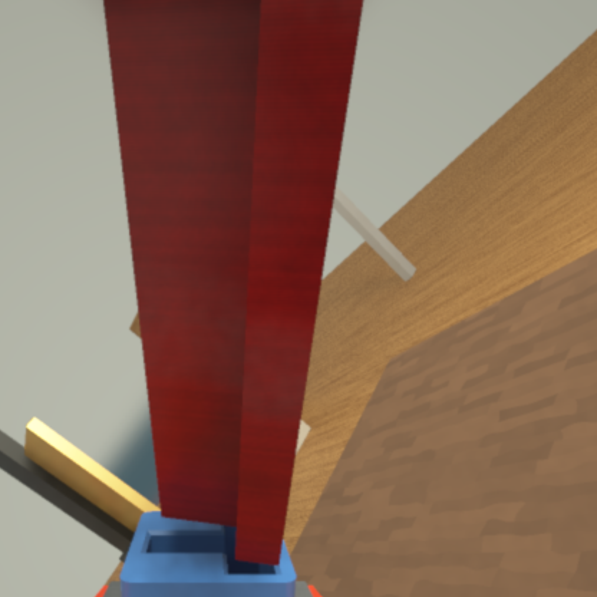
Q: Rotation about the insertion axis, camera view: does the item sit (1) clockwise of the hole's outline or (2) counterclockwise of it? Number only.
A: 1
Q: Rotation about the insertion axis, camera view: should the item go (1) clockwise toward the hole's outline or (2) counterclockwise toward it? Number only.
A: 2
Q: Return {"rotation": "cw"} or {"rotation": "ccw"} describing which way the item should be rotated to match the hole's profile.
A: {"rotation": "ccw"}
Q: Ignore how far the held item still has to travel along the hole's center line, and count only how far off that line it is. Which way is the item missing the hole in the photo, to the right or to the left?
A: It's missing it to the right.
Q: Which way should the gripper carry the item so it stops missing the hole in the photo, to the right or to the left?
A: It should carry it to the left.
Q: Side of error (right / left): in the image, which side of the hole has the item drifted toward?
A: Right
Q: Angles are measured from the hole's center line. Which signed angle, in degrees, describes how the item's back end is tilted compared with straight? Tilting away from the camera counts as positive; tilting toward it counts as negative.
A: -22°
